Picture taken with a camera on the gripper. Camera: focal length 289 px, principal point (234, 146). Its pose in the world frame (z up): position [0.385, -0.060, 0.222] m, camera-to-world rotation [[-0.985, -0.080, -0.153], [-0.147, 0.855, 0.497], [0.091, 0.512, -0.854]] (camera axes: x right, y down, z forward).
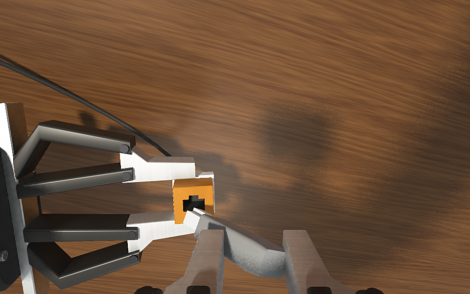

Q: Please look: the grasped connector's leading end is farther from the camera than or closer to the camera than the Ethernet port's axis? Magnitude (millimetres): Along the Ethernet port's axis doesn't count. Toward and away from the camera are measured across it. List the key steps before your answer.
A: Leading end at (193, 218), Ethernet port at (193, 205)
Gap along the axis ≈ 8.5 mm
Pushed straight in, it lands at (193, 212)
Its miss has a component of 6.9 px farther from the camera
Scale that way ≈ 1.72 px/mm
Offset = 6.9 / 1.72 = 4.0 mm
Final answer: 4.0 mm farther
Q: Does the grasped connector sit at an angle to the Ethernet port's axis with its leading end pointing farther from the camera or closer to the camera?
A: farther
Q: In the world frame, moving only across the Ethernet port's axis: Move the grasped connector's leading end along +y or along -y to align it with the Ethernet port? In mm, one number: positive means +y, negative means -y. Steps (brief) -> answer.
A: Move right ≈ 0.0 mm, along [-1.00, -0.07, -0.03]
Move farther from the camera ≈ -4.0 mm, along [-0.08, 0.93, 0.35]
y: 0.0 × -0.07 + -4.0 × 0.93 = -3.7 mm
Final answer: -3.7
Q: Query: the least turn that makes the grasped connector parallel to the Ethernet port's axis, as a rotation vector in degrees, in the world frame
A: [-5, 30, 11]
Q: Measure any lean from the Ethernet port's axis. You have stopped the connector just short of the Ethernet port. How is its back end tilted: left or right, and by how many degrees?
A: Right, 32°
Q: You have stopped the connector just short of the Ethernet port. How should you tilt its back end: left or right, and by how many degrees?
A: Left, 32°
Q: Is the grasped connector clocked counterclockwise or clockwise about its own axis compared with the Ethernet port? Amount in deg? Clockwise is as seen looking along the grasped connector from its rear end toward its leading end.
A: 27° clockwise
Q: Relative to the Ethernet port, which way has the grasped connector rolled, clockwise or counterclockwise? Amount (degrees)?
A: 27° clockwise
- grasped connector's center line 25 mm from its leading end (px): (222, 234)
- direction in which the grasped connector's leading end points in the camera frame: [-0.64, -0.11, 0.76]
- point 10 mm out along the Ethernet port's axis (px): (193, 212)
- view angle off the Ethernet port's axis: 22°
